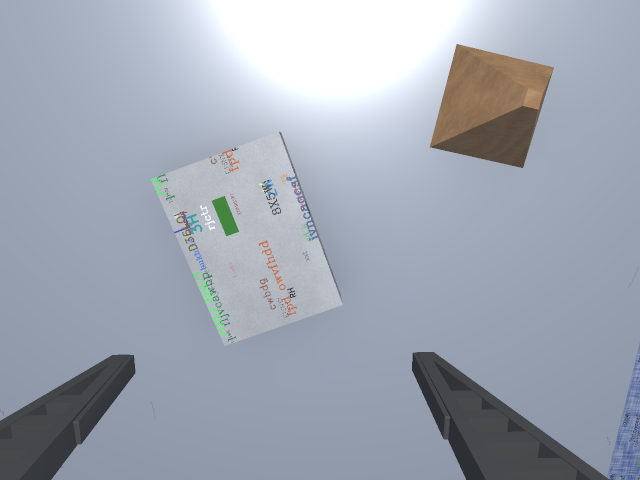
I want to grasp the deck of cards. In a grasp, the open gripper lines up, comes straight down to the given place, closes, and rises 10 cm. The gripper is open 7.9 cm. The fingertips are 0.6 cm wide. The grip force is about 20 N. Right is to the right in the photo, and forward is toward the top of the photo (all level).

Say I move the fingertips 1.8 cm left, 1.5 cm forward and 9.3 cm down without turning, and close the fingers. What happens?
It's held firmly, and lifts cleanly.
